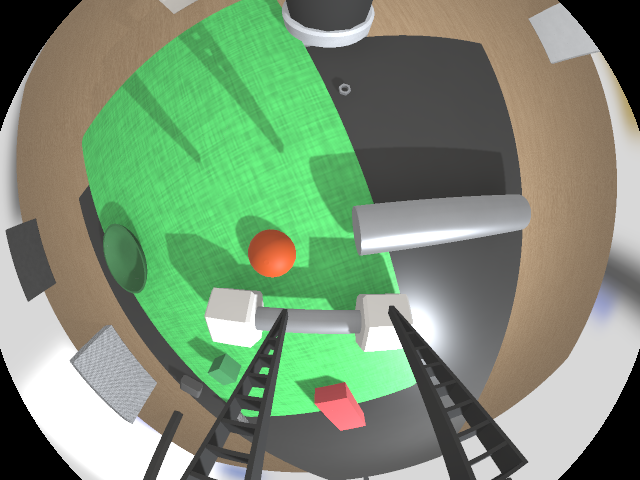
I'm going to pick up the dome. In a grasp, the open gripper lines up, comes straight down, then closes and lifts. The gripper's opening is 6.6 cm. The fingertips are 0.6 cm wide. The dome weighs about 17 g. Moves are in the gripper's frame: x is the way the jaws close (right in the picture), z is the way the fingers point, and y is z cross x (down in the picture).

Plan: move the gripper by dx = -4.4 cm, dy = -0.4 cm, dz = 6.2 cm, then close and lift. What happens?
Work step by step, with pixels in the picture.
Open fingertips: (250, 267) and (321, 267)
Their height above the table: 1.8 cm
Way in: clear.
The fingers overlap it by 0.6 cm from their tips.
They meet a corner or a slope.
That's too steep for friction to hold.
Answer: It slips out of the fingers as they lift.
